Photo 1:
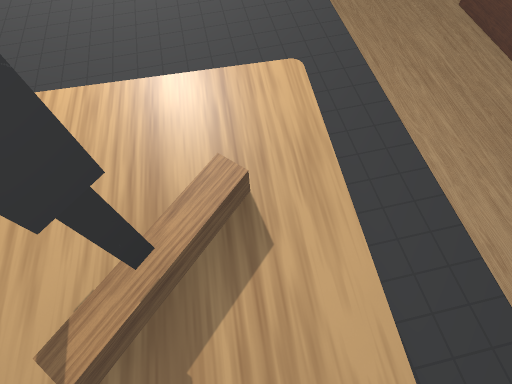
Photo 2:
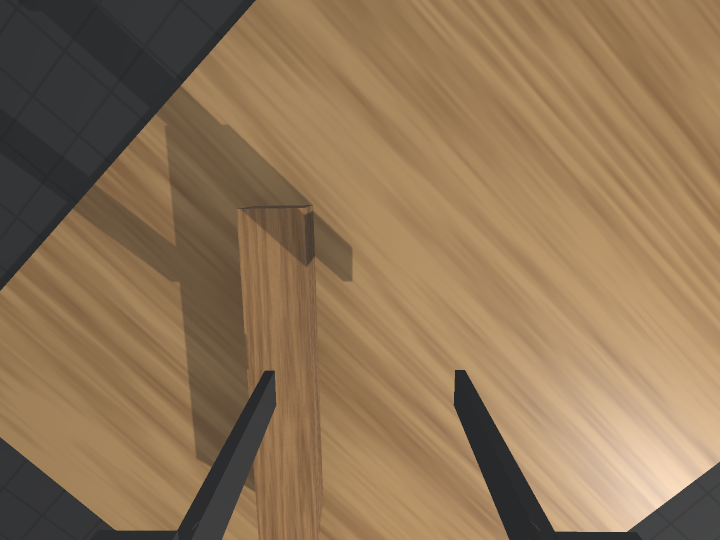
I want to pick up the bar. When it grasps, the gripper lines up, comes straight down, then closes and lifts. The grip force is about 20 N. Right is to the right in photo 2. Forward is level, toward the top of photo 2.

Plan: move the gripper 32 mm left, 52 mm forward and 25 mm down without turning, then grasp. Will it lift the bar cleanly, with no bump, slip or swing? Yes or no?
Yes

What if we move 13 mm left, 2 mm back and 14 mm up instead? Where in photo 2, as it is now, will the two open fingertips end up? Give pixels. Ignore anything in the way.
(224, 412) and (420, 412)

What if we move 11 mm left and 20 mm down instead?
(259, 363) and (415, 363)
